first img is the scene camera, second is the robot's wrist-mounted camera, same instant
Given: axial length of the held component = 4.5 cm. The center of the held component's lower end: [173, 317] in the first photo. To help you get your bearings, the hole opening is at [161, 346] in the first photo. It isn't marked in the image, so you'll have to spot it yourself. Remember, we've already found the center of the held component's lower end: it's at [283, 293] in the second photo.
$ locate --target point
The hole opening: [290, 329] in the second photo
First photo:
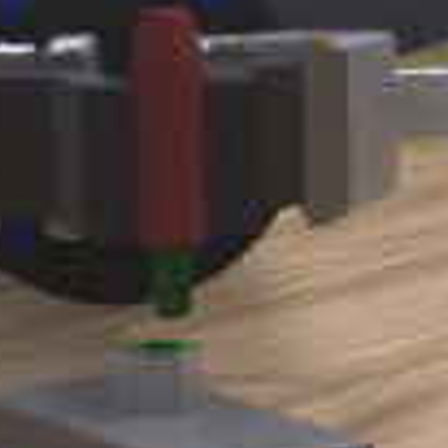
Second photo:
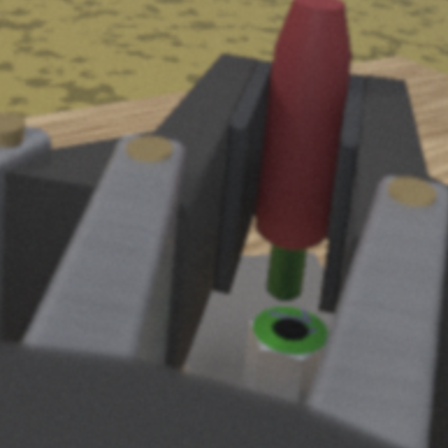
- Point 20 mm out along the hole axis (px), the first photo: [158, 213]
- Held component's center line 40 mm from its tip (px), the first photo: [166, 46]
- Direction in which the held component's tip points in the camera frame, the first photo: [0.05, 0.98, 0.17]
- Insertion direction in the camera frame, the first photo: [0.05, 0.97, 0.23]
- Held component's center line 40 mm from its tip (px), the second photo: [314, 38]
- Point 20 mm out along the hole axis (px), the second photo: [306, 204]
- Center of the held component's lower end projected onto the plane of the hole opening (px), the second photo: [279, 321]
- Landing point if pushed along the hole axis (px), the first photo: [174, 347]

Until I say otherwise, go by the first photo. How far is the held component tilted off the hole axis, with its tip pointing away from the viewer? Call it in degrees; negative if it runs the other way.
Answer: -3.3

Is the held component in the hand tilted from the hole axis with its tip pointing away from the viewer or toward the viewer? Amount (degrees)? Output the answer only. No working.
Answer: Toward, 3.3°

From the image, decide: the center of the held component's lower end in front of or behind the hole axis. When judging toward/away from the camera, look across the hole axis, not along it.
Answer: In front

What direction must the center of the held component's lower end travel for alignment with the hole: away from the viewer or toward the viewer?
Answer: Away

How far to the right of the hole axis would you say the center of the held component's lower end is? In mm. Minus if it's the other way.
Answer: 1.9

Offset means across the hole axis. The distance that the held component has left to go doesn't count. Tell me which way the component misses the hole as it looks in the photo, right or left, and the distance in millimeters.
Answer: Right, 1.9 millimeters

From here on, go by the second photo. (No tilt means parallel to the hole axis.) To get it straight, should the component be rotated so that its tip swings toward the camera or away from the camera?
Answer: Toward the camera
